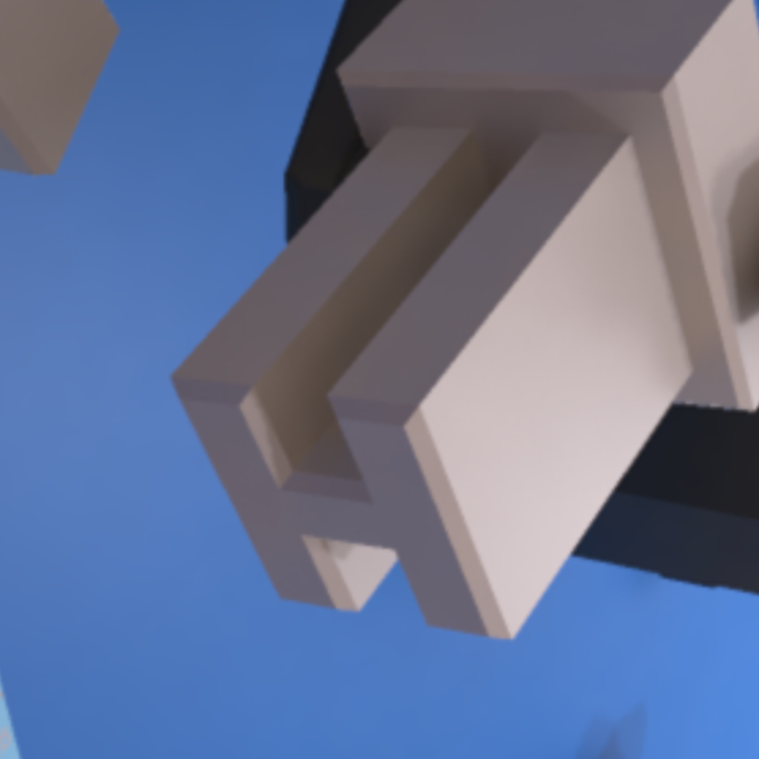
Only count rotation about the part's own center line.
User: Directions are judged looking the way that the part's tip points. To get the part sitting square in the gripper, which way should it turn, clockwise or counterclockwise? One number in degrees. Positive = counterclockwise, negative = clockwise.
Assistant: 19.3
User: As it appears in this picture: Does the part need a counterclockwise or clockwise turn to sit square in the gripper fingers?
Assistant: clockwise
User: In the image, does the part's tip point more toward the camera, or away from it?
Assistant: toward
